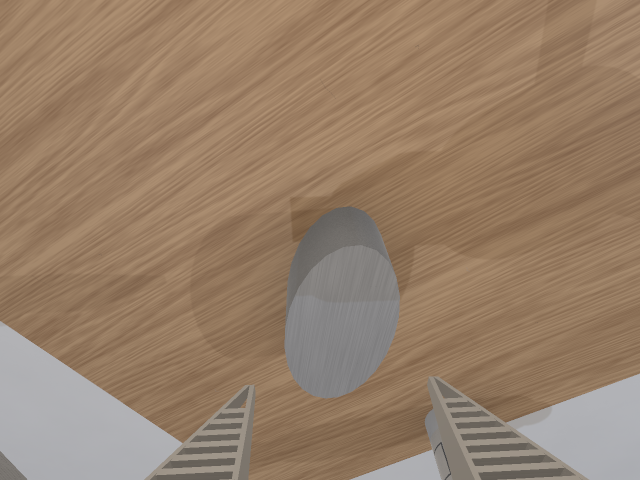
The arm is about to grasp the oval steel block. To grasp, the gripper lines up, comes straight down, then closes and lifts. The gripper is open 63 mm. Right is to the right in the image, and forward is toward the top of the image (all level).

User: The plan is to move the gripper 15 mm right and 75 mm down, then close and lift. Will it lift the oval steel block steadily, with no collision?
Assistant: No

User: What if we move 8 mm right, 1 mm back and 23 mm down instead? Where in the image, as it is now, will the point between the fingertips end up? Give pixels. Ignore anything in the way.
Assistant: (355, 340)

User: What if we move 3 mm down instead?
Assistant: (341, 378)

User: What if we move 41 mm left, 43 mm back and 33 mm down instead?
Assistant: (250, 388)

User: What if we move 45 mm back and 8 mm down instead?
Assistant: (337, 434)

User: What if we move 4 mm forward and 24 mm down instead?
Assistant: (336, 329)

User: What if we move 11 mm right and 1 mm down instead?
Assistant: (372, 380)
